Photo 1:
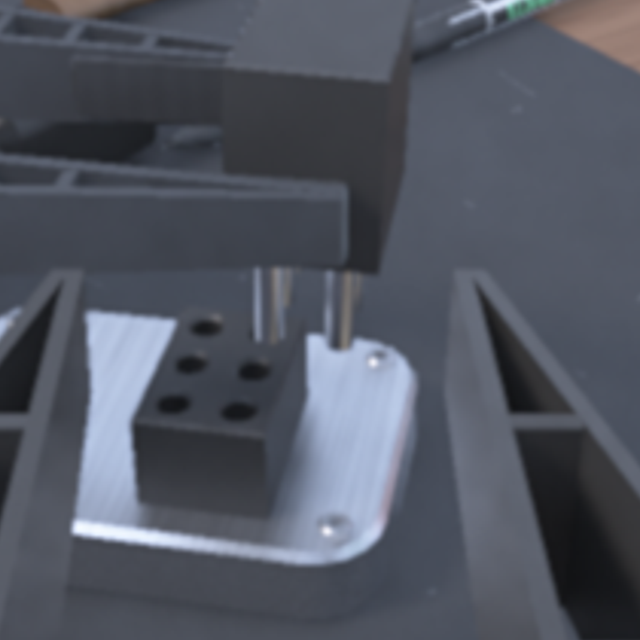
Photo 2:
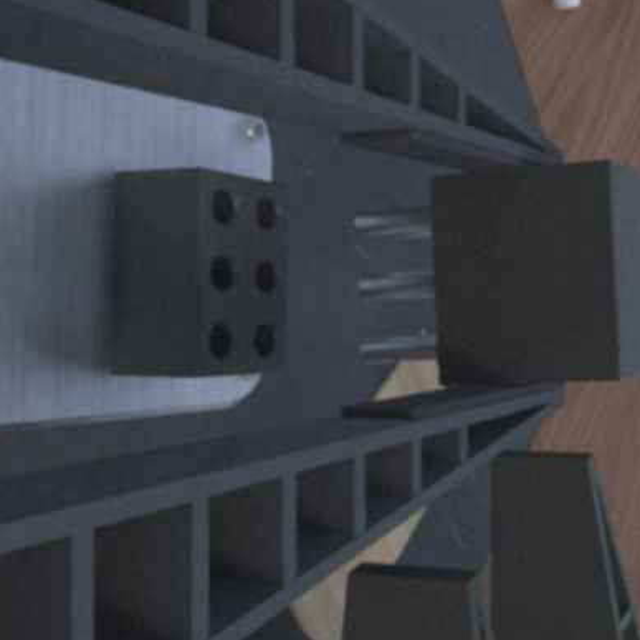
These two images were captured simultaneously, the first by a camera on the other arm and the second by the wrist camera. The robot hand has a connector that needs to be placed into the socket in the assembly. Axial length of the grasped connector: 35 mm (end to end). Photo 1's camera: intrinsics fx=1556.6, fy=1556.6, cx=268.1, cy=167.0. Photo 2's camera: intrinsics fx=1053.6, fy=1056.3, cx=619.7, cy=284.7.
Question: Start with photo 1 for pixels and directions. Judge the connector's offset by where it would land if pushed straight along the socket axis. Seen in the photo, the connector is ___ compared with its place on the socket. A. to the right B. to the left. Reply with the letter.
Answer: A
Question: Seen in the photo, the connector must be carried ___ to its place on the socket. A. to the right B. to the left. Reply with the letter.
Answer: B
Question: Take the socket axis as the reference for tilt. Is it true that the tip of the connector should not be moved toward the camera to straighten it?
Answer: Yes
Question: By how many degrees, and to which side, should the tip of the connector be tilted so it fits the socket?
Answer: 3° to the right
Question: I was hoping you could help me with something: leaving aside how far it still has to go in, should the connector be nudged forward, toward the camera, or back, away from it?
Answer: back
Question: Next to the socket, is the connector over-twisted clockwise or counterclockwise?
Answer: counterclockwise
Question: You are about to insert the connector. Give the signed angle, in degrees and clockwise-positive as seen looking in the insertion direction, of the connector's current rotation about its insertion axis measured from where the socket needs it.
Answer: -2°
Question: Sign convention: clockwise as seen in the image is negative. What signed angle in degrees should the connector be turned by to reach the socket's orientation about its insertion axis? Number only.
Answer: -2
